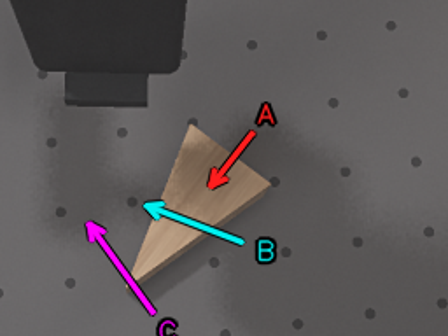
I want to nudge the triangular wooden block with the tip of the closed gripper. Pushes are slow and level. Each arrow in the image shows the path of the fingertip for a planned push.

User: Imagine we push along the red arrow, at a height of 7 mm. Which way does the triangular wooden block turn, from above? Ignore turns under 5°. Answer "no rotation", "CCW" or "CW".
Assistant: no rotation
